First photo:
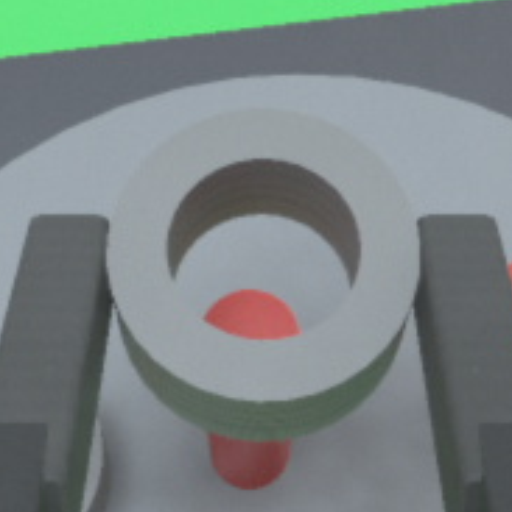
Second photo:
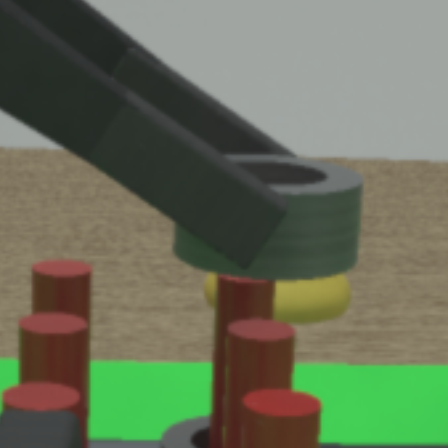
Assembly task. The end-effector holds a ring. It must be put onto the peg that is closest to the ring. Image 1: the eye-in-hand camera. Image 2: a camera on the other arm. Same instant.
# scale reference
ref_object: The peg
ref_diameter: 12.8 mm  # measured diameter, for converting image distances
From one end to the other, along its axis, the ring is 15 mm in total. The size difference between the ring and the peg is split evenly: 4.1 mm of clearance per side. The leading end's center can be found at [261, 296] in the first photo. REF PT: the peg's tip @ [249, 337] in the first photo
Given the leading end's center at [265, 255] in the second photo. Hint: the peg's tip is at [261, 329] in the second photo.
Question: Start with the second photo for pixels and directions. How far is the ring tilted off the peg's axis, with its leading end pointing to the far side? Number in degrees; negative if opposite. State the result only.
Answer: 0

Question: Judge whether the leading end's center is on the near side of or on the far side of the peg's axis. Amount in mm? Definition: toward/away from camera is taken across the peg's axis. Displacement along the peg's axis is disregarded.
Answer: Near side, 2 mm

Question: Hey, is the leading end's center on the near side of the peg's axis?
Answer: Yes
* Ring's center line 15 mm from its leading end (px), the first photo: [263, 247]
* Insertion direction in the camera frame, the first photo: [-0.01, 0.54, 0.84]
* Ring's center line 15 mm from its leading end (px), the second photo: [269, 175]
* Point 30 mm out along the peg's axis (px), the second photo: [270, 171]
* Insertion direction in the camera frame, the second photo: [-0.06, 0.98, 0.20]
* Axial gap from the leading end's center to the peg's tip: 15 mm
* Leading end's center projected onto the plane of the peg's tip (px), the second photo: [261, 331]
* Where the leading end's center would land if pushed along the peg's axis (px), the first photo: [261, 337]

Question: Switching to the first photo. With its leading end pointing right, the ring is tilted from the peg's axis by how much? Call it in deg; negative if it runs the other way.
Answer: 0
